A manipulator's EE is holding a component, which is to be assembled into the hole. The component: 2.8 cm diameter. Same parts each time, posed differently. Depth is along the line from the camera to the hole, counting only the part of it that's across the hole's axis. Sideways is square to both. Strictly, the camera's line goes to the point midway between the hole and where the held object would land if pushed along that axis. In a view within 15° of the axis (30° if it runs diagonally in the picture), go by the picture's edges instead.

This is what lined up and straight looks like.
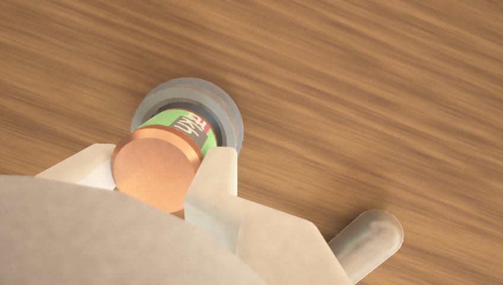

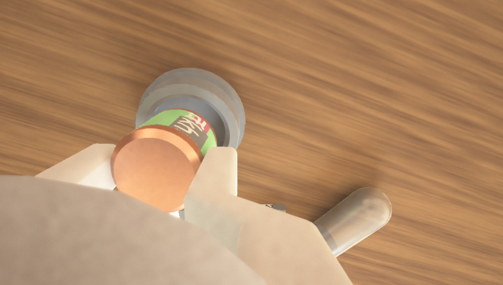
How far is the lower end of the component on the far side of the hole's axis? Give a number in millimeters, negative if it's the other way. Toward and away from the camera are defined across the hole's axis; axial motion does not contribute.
0.9
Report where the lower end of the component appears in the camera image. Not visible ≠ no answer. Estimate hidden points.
(182, 141)
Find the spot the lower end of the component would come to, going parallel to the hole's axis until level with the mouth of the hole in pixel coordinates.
(185, 135)

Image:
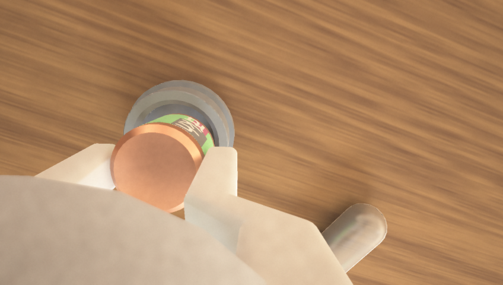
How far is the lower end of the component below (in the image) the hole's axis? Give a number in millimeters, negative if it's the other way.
1.3
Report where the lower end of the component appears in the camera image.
(180, 148)
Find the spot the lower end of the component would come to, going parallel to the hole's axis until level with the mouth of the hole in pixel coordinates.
(181, 145)

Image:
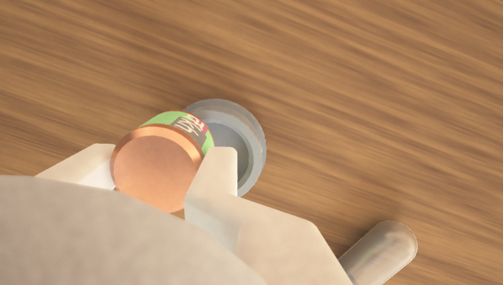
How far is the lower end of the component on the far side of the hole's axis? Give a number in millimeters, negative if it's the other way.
-0.9
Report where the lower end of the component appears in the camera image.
(179, 144)
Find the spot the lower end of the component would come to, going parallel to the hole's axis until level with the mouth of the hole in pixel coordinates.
(182, 140)

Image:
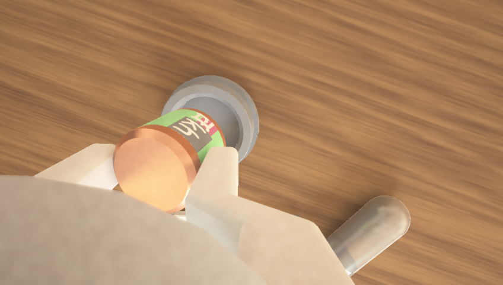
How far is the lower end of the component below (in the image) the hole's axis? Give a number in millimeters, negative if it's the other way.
-1.0
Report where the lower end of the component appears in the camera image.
(193, 141)
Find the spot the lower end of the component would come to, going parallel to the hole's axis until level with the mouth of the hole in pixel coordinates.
(205, 129)
